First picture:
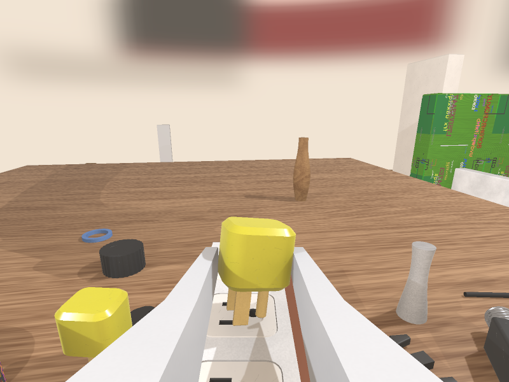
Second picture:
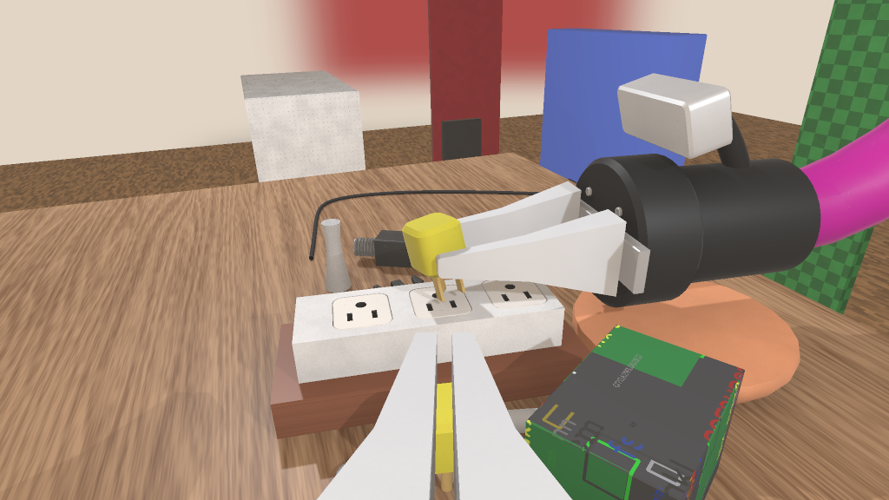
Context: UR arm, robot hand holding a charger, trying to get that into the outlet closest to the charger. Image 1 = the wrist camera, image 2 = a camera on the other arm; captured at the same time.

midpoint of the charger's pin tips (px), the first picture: (247, 316)
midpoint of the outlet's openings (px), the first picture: (240, 312)
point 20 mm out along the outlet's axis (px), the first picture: (239, 274)
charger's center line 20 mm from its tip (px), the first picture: (252, 272)
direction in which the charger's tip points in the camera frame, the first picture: [-0.11, 0.99, 0.11]
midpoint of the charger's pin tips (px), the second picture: (447, 293)
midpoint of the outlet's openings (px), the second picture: (439, 300)
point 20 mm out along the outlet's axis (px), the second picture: (438, 267)
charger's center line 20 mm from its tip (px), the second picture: (439, 260)
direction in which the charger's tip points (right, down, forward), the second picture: [0.22, 0.91, 0.35]
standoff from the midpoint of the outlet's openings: 2.0 mm
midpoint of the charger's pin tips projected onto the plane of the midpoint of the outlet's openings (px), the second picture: (447, 296)
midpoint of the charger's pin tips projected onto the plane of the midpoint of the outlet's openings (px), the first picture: (247, 320)
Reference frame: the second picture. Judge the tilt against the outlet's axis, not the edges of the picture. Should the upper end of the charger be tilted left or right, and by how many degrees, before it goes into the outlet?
Right, 12 degrees
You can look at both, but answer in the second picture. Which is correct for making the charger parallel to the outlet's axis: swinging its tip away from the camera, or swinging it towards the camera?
away
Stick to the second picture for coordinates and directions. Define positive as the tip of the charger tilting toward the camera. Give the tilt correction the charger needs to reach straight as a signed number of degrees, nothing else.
-4
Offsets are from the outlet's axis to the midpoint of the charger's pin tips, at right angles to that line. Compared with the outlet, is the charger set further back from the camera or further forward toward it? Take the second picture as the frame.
Further back
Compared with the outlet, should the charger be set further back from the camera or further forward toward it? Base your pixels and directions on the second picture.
Further forward
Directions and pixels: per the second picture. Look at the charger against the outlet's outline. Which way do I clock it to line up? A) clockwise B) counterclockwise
A
